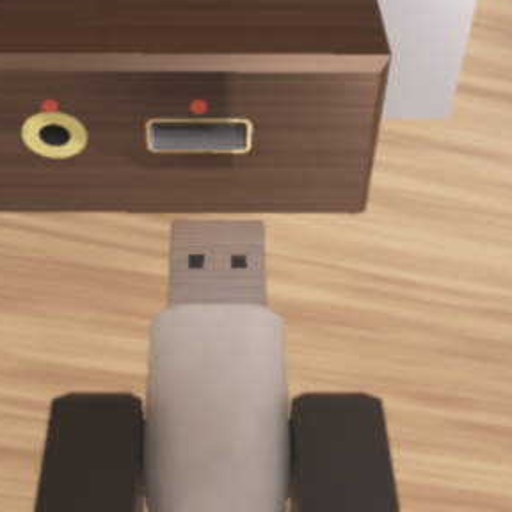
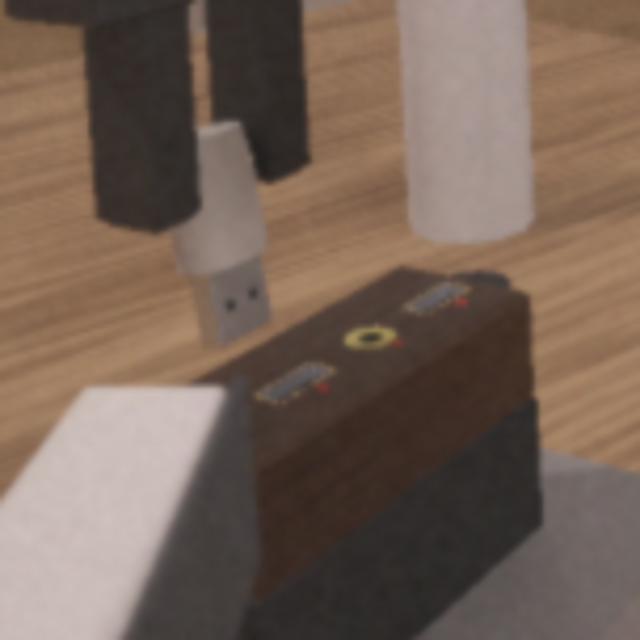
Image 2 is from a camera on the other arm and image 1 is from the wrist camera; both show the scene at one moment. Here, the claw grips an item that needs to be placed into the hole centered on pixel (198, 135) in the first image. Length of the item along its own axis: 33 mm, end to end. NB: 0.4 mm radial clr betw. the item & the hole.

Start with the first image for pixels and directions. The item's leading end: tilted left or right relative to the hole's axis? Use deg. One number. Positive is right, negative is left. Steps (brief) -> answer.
Leading end at (217, 227)
30 mm back along its center line: (216, 490)
If it were straight, that would be at (217, 471)
The difference has a component of 0.6 px left
At about 9.65 px/mm, that's 0.6 / 9.65 = 0.1 mm
Its rear end leans asin(0.1 / 30) = 0° that way
So: 0
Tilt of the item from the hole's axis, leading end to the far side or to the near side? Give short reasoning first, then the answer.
Leading end at (217, 227)
30 mm back along its center line: (216, 490)
If it were straight, that would be at (217, 471)
The difference has a component of 23.4 px to the far side
At about 4.45 px/mm, that's 23.4 / 4.45 = 5.3 mm
Its rear end leans asin(5.3 / 30) = 10° that way, so its leading end points to the near side
So: Near side
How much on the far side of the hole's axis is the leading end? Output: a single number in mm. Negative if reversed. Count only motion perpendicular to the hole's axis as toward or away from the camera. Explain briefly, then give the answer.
The first image: leading end at (217, 227), hole at (198, 135)
The second image: leading end at (238, 333), hole at (295, 382)
Let g be the gap along the axis, d the offset away from the first image's camera, and s the offset to the right in the first image
s ≈ 2.6 mm
In the first image it looks 11.7 mm out along the axis: 0.72 g + 0.69 d - 0.01 s = 11.7
In the second image it looks -8.6 mm across the axis (right is positive): -0.73 d - 0.68 s = -8.6
Solving: g = 7.3 mm, d = 9.4 mm
So: 9.4
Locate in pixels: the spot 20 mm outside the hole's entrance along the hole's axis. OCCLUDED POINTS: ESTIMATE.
(195, 267)
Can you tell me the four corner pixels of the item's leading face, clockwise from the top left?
(171, 219), (264, 219), (263, 236), (172, 235)
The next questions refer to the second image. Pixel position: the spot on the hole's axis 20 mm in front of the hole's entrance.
(289, 262)
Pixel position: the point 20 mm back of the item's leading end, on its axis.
(215, 212)
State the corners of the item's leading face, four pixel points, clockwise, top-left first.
(201, 347), (253, 320), (274, 320), (222, 348)
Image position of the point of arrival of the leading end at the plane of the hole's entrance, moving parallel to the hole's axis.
(241, 377)
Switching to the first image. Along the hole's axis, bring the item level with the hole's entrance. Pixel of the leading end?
(217, 183)
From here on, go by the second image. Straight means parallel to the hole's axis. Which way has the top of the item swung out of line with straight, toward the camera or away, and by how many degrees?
Away from the camera, 7°
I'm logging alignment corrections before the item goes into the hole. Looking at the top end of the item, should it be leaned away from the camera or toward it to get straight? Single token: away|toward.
toward
